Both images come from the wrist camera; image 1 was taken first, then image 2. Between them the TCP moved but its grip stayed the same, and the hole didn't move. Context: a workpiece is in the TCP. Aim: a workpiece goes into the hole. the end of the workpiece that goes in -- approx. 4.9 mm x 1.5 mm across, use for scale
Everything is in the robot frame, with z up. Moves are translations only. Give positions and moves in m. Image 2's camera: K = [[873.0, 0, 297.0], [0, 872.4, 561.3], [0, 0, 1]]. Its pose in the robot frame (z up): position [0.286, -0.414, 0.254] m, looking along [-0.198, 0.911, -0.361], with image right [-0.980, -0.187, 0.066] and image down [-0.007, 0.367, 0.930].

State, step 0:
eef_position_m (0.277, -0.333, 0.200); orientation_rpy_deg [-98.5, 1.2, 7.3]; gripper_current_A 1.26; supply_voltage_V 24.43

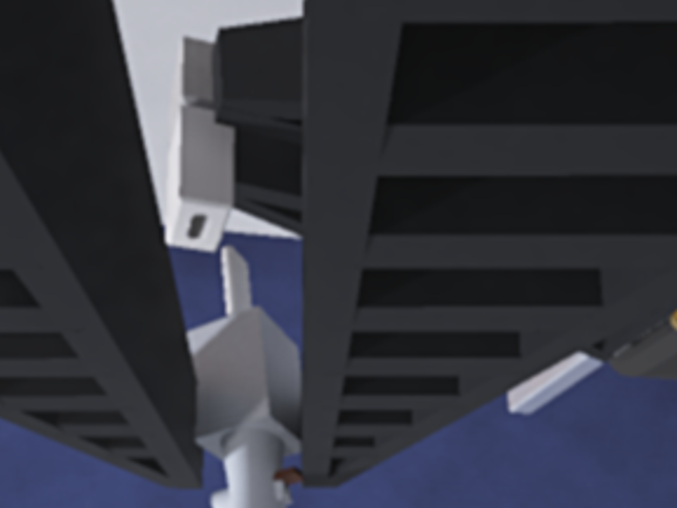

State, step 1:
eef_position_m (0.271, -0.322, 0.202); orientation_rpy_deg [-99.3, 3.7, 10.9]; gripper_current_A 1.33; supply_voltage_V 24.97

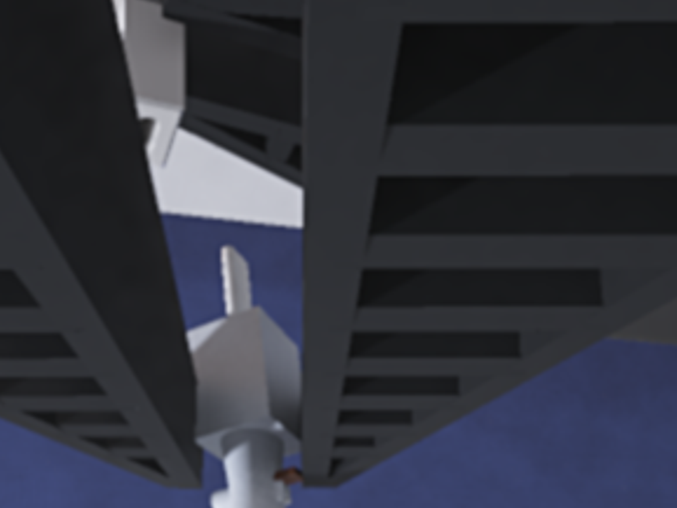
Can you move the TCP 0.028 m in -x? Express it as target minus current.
(-0.028, 0.000, 0.000)
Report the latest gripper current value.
1.33 A
